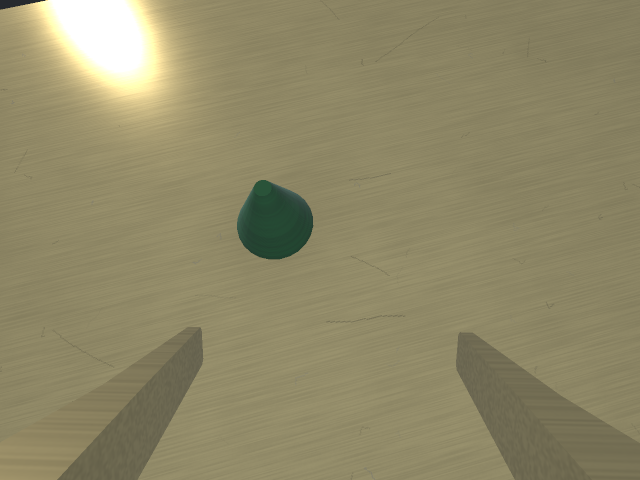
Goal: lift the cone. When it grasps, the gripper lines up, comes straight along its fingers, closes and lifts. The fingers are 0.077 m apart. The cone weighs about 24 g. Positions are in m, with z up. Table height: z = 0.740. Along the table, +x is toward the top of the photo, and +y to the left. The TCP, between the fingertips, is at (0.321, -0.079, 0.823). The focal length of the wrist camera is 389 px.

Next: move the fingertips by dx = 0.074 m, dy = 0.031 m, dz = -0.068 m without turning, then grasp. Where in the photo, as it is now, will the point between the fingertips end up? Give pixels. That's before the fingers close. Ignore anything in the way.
(268, 210)

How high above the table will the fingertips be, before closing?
0.015 m

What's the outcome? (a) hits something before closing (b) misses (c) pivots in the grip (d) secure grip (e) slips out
d

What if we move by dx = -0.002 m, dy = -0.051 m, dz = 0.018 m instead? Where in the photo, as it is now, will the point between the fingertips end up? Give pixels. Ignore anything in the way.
(531, 350)

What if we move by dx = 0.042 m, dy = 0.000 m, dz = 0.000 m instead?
(327, 216)

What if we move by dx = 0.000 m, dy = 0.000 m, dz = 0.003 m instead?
(328, 346)

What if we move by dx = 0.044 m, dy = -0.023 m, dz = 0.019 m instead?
(407, 185)
